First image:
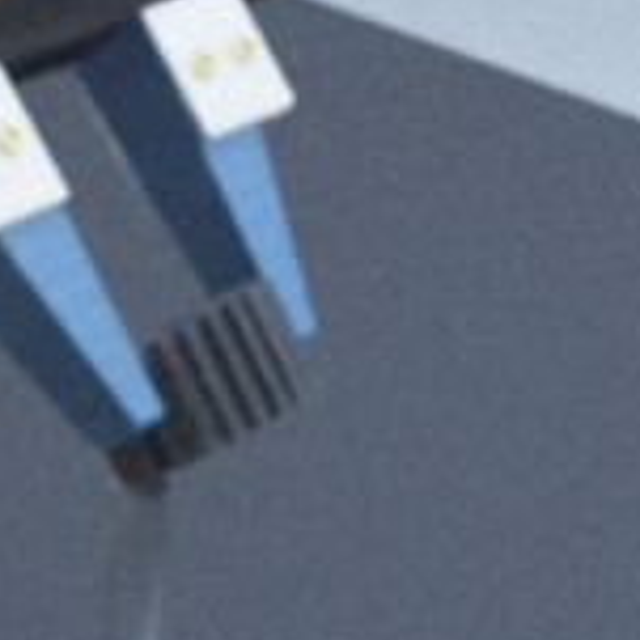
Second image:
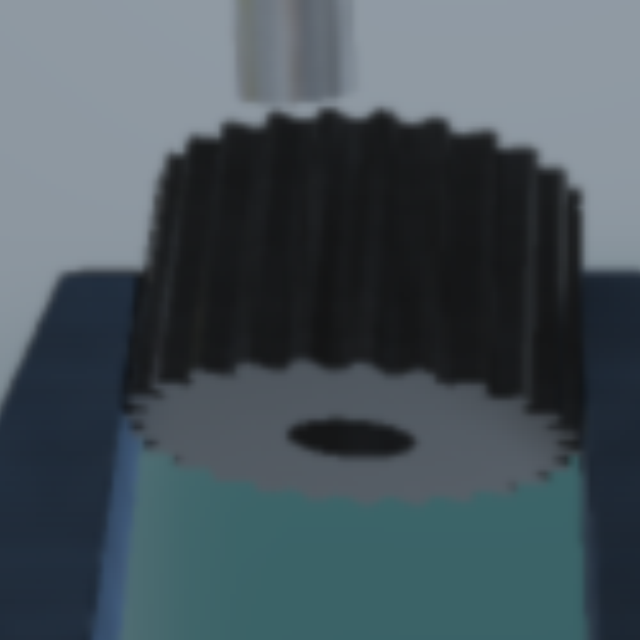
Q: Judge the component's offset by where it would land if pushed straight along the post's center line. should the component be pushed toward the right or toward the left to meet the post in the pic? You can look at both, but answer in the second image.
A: toward the left
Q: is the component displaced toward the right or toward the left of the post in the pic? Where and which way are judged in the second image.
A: toward the right
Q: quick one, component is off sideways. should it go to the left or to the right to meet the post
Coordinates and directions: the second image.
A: to the left
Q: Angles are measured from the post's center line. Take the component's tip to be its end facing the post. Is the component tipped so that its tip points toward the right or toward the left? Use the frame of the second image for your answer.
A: Its tip points toward the right.
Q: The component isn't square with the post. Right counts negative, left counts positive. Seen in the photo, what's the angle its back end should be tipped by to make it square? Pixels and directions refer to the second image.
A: -7.4°
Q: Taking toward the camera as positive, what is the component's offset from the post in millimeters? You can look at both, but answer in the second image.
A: -7.9 mm
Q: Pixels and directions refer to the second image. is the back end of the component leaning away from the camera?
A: no
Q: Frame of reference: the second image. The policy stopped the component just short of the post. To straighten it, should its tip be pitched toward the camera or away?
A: Its tip should be pitched toward the camera.
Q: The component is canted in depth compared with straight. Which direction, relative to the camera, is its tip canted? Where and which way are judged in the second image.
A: Away from the camera
